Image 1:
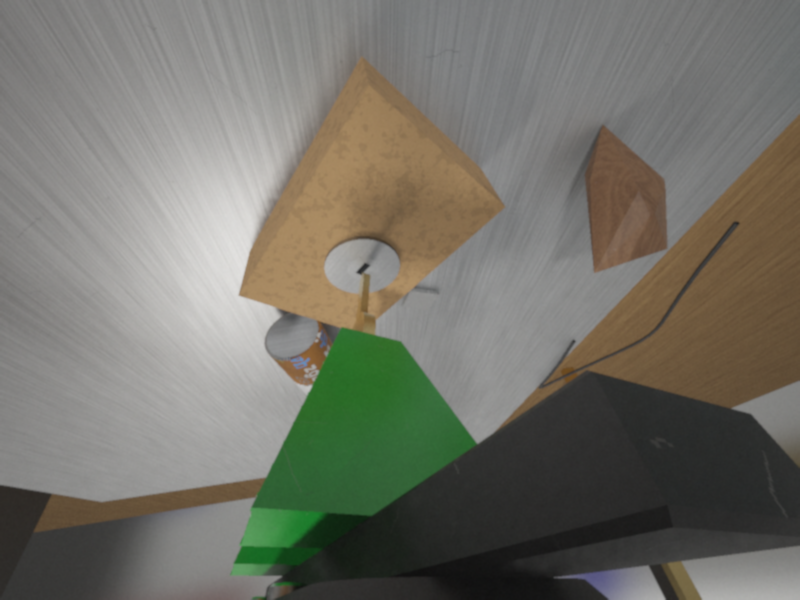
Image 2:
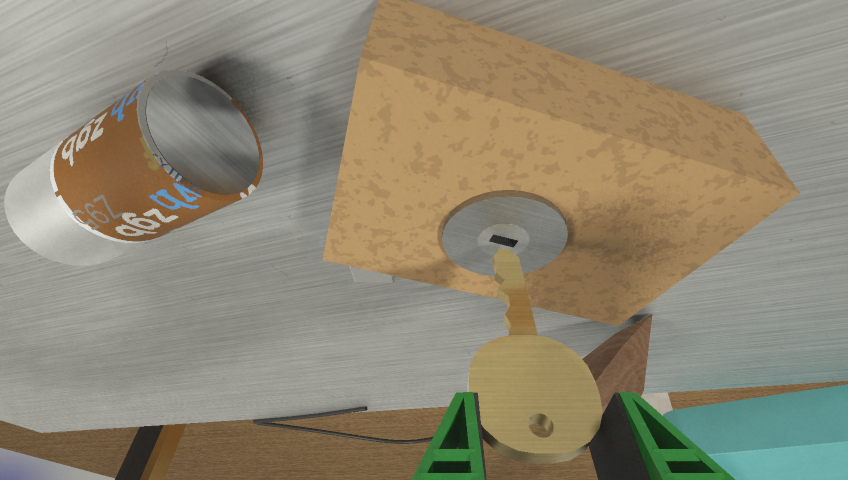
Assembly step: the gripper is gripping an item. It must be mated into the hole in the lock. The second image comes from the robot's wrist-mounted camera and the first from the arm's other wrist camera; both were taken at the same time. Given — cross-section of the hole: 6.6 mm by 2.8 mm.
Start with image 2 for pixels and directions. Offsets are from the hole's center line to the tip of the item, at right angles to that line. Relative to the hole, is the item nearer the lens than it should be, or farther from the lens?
Farther

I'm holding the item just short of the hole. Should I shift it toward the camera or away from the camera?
I should shift it toward the camera.

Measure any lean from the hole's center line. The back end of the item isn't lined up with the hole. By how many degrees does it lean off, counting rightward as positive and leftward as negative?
+5°

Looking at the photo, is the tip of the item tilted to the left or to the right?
To the left.

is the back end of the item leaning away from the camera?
no

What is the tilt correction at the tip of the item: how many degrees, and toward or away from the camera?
8° toward the camera

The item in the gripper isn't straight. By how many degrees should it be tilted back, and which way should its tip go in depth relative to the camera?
8°, tip toward the camera

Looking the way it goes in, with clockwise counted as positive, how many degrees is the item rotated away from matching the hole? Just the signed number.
-17
